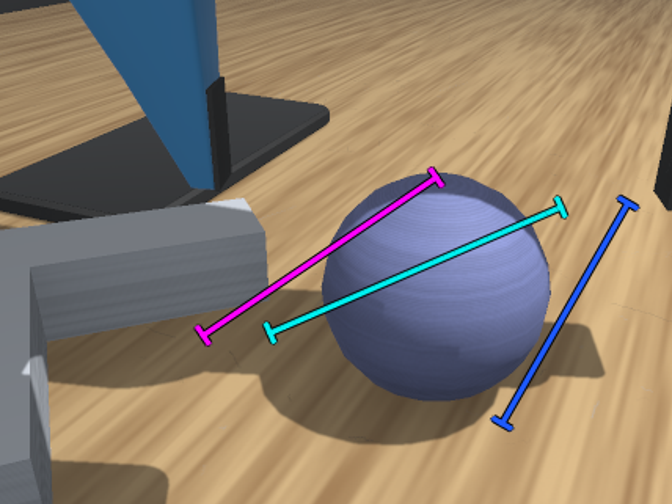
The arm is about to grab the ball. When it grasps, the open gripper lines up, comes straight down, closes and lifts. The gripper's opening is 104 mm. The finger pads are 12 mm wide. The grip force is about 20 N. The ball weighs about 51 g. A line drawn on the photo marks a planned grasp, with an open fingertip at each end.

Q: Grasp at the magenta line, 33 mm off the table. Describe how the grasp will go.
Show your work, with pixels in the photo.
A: Open fingertips: (203, 335) and (436, 177)
Way in: clear.
The fingers overlap it by 12 mm from their tips.
They meet a corner or a slope.
That's too steep for friction to hold.
Answer: It slips out as the fingers close.
